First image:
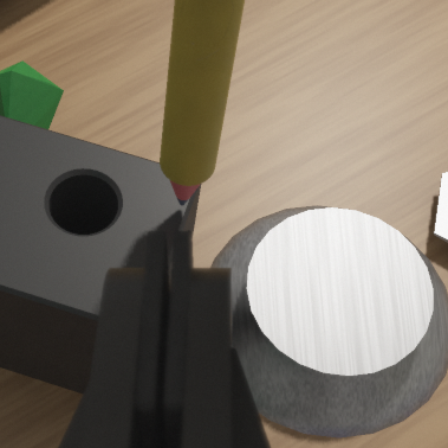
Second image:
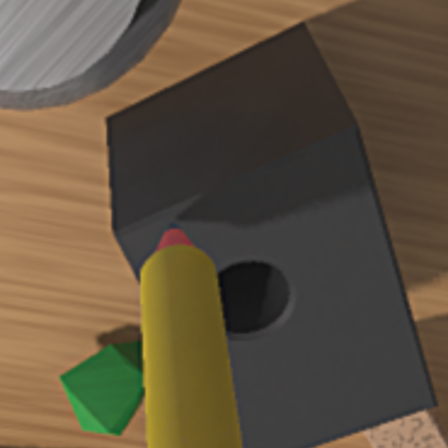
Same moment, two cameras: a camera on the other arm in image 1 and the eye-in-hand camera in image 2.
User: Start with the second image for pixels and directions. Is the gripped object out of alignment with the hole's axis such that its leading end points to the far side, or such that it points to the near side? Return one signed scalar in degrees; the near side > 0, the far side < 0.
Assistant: 1
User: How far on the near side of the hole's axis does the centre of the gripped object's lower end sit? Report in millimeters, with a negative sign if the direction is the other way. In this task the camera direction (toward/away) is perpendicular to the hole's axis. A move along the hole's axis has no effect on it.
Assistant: 18.9
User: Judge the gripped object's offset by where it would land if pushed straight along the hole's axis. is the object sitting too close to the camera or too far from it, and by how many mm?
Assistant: too close to the camera, 18.9 mm
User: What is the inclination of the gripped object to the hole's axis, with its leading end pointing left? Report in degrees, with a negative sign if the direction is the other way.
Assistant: -2
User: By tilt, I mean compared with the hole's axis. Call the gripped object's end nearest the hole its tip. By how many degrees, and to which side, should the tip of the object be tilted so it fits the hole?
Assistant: 2° to the left
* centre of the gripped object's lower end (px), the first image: (182,203)
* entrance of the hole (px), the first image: (83,202)
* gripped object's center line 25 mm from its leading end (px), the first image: (191,130)
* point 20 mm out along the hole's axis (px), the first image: (82,148)
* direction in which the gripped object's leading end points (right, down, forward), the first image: [-0.04, 0.43, 0.90]
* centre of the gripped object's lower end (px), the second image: (172,225)
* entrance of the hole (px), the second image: (247,301)
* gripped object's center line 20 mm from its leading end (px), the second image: (180,298)
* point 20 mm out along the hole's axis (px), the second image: (265,374)
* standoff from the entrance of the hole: 1.6 mm
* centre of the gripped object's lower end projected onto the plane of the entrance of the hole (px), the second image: (172,220)
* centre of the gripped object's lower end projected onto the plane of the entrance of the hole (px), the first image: (181,207)
